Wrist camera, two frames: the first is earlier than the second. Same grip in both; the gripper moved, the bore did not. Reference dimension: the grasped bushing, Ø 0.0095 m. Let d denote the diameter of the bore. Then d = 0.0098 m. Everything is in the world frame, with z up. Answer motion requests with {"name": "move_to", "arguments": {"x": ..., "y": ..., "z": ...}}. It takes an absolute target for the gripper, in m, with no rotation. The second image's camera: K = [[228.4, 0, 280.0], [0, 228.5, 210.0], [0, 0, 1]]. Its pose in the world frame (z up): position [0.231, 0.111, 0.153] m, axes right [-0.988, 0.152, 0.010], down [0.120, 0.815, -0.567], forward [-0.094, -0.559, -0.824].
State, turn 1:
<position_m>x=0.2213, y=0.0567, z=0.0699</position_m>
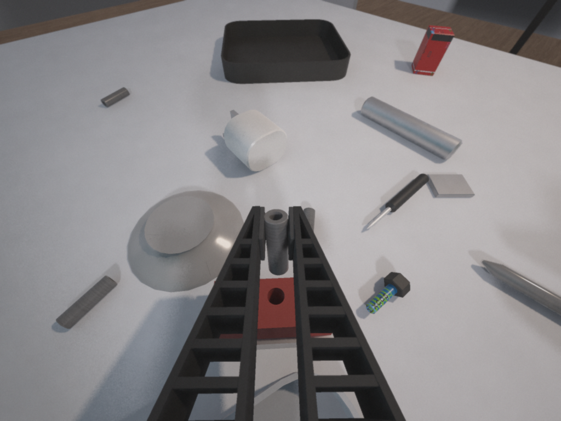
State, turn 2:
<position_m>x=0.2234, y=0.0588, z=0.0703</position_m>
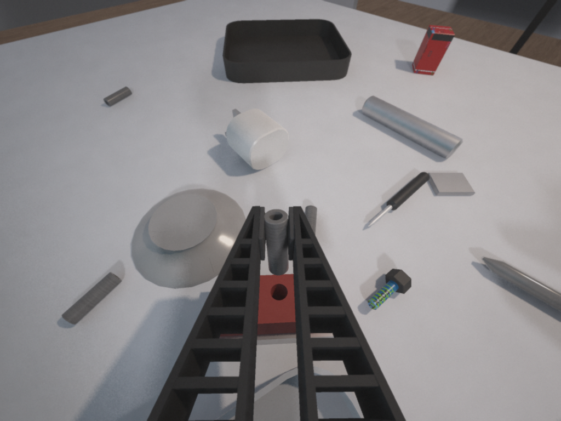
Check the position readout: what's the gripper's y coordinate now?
0.0588 m

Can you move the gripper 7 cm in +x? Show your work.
Now at x=0.2234, y=0.0588, z=0.0703
Move by x=0.0700, y=0.0000, z=0.0000
x: 0.2234 + 0.0700 = 0.2934
y: 0.0588 + 0.0000 = 0.0588
z: 0.0703 + 0.0000 = 0.0703
Final answer: {"name": "move_to", "arguments": {"x": 0.2934, "y": 0.0588, "z": 0.0703}}

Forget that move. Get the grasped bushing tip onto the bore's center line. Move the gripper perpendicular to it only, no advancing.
{"name": "move_to", "arguments": {"x": 0.2231, "y": 0.0576, "z": 0.0701}}

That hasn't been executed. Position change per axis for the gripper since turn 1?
x=0.0021, y=0.0021, z=0.0004
